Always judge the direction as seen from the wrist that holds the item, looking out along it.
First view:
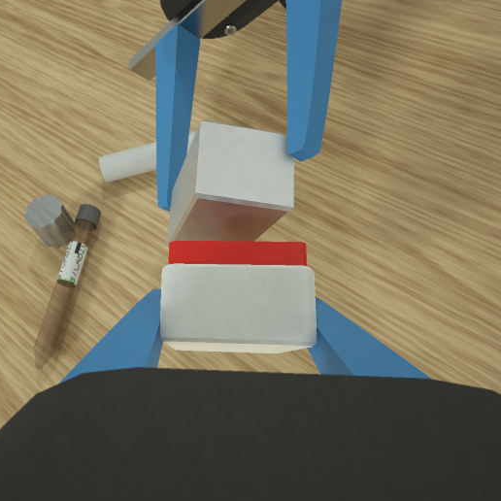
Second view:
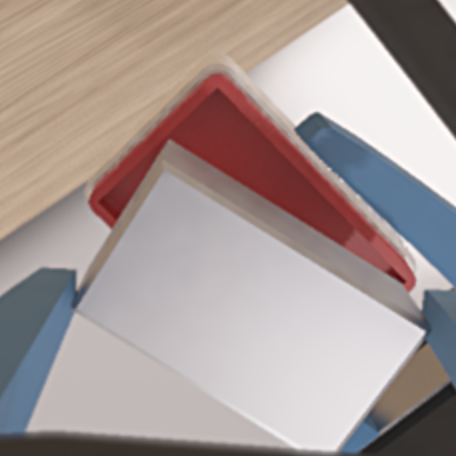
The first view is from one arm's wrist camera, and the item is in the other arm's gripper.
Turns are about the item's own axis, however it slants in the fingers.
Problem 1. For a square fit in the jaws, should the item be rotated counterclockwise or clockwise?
Counterclockwise
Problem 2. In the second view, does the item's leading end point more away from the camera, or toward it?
Away
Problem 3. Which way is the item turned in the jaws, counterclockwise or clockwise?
Clockwise
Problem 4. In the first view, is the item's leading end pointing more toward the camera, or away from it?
Toward
